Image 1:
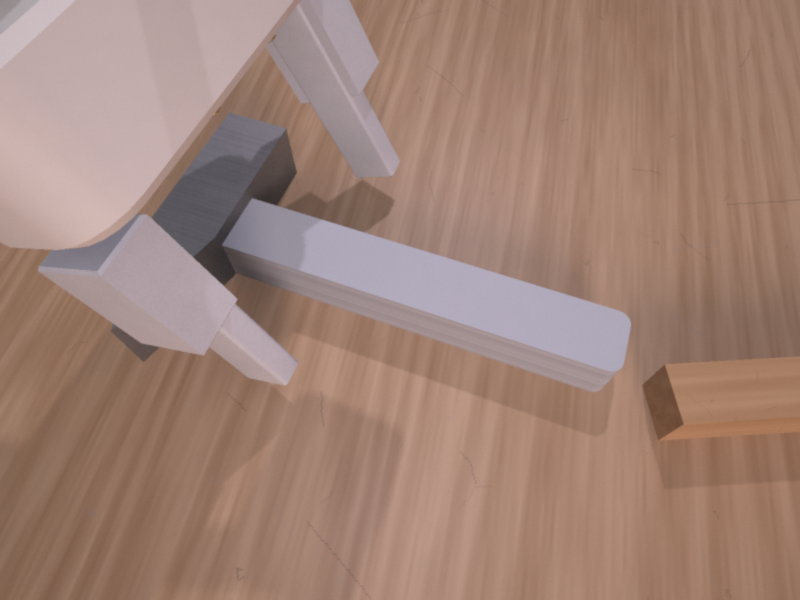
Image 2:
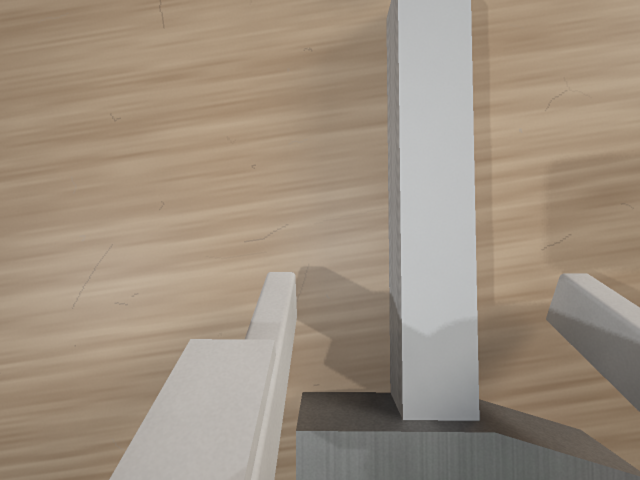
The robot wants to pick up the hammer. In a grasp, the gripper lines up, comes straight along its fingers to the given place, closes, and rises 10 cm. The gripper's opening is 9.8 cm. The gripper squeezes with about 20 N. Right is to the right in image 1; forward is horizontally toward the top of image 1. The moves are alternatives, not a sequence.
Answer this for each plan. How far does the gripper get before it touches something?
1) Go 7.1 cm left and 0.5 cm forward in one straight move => About 2.2 cm
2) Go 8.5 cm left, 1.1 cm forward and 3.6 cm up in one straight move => About 3.0 cm
